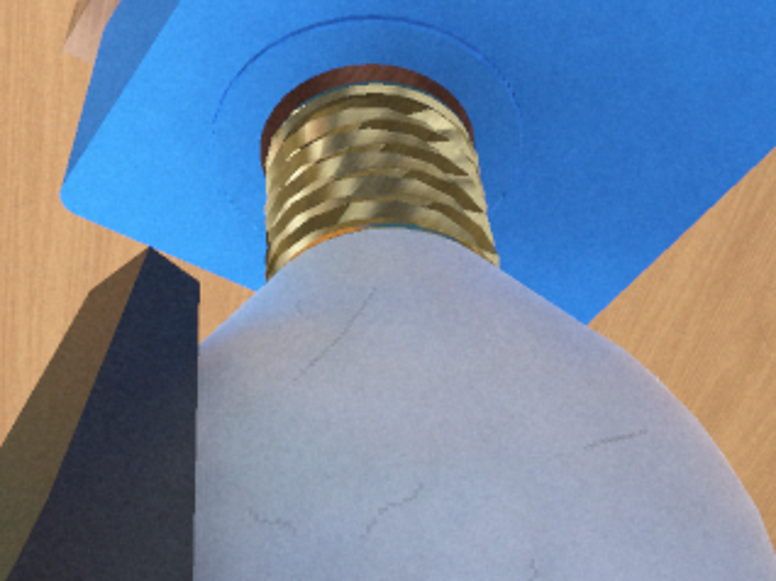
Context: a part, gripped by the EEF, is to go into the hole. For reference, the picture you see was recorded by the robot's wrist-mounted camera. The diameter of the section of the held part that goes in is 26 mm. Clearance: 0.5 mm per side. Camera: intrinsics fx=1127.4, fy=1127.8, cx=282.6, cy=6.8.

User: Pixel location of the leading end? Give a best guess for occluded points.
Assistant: [371, 159]

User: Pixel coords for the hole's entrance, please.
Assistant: [367, 152]

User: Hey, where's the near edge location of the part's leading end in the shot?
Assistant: [364, 82]

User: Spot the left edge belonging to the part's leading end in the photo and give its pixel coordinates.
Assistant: [276, 166]

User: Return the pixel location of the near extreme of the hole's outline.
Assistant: [359, 64]

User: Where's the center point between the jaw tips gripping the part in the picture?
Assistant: [399, 457]

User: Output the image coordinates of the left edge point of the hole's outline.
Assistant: [260, 159]

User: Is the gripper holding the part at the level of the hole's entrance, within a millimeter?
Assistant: no

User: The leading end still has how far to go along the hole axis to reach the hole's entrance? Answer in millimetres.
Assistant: 2.7 mm

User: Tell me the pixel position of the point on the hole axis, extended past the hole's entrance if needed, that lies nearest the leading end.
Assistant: [368, 165]

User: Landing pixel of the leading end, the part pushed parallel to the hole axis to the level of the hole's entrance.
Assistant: [369, 146]
